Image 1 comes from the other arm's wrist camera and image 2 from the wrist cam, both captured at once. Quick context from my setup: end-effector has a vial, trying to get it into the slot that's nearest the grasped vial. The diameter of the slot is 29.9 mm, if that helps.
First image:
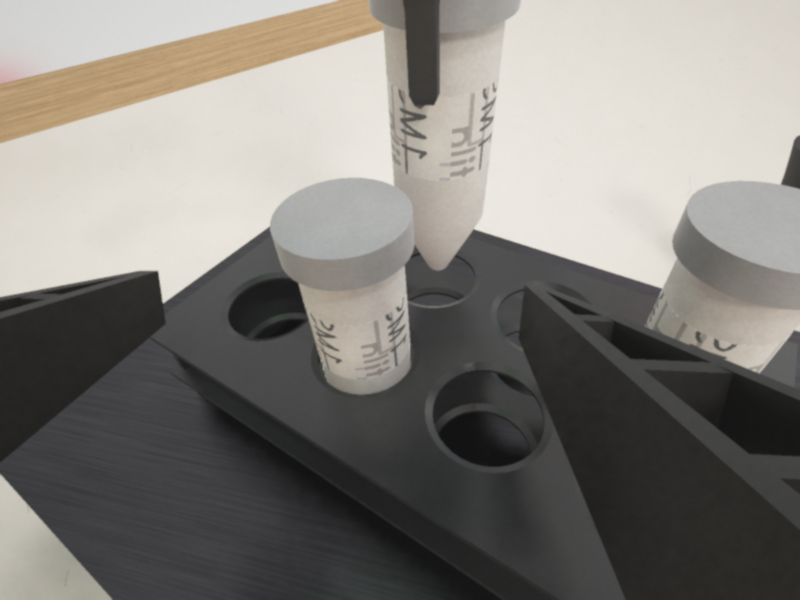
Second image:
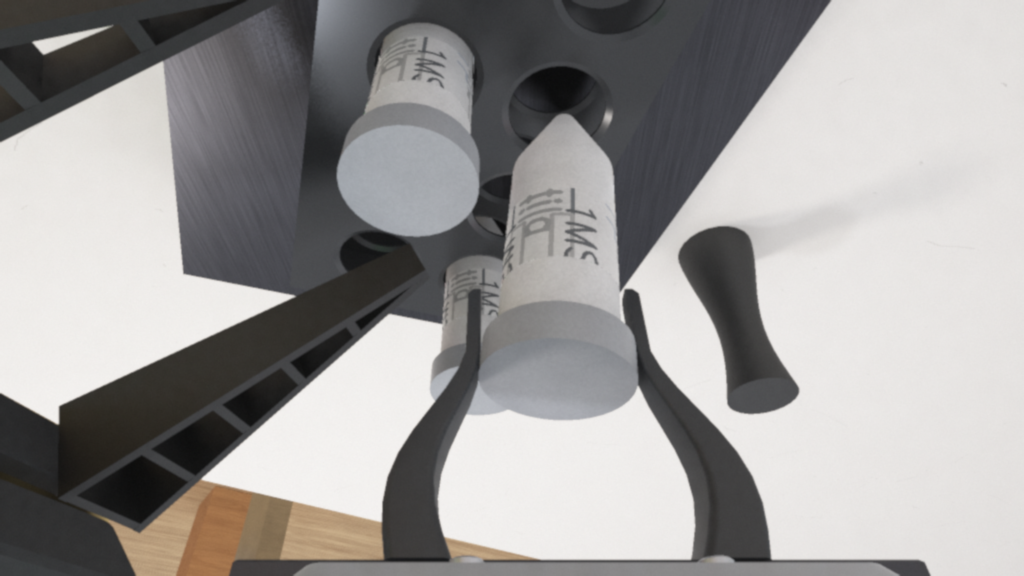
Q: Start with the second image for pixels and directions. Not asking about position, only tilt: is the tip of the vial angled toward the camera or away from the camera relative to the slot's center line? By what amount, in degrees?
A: 1.3° toward
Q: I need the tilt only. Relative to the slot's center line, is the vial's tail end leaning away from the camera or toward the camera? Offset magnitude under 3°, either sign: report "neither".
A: neither
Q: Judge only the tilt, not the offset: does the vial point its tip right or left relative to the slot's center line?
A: Right
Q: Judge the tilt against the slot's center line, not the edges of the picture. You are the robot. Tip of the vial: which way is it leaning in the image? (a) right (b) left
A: a
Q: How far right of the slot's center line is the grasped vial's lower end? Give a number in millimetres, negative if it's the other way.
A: 1.6
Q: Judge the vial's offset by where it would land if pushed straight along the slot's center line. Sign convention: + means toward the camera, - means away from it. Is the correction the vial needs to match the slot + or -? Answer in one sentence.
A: The correction is +.
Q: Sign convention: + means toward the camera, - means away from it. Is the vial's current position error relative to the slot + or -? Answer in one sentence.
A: The error is -.
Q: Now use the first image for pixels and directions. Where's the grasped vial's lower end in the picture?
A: (437, 263)
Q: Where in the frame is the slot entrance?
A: (433, 274)
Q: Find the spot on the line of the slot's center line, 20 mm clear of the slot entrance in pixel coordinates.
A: (433, 228)
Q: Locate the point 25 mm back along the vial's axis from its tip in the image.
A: (439, 207)
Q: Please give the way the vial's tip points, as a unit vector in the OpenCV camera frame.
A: [0.05, 0.65, 0.76]
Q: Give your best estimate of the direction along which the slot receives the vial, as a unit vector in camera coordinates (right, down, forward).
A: [0.06, 0.71, 0.70]
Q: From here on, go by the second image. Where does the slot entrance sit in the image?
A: (557, 113)
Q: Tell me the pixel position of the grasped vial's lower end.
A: (563, 123)
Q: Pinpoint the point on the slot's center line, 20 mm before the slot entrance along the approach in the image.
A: (561, 152)
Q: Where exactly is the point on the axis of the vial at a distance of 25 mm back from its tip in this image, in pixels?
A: (562, 177)
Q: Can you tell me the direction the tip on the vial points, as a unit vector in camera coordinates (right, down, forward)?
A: [0.09, -0.77, 0.64]
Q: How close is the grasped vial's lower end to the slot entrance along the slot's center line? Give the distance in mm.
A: 3.8 mm
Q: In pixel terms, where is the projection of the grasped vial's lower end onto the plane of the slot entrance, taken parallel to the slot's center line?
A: (563, 116)
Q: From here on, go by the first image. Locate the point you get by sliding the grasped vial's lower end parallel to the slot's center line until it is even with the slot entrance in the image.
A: (437, 271)
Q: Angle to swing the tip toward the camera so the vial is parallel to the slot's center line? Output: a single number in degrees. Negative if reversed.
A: 5.2
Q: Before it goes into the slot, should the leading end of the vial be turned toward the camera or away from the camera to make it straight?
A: toward
